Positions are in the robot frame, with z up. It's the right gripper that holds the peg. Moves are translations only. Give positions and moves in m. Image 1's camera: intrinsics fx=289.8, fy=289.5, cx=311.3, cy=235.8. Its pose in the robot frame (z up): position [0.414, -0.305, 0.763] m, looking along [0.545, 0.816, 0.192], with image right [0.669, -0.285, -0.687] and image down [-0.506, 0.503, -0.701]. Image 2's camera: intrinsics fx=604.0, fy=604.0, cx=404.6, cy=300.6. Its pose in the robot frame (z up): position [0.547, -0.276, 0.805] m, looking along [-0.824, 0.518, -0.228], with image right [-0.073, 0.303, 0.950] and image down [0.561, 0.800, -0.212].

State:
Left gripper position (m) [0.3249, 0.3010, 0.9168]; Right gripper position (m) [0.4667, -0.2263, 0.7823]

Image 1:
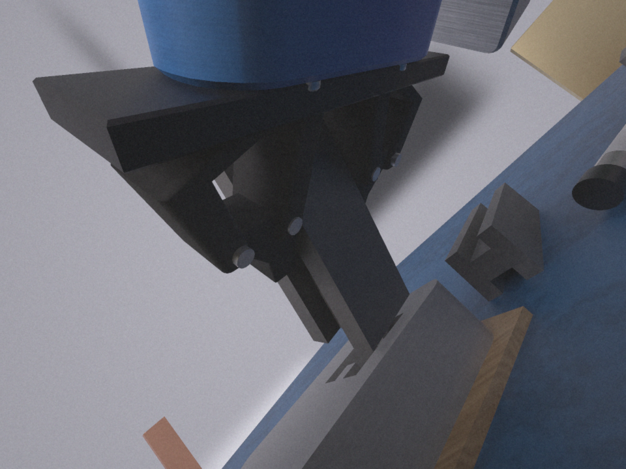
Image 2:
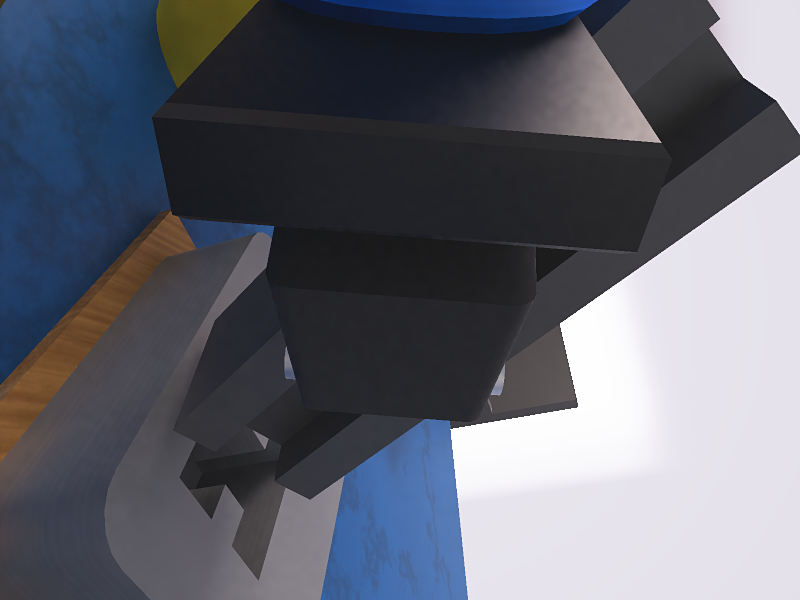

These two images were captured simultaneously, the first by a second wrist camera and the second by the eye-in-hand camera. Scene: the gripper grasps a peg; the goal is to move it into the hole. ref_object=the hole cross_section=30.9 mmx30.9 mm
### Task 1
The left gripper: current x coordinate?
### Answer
0.3249 m
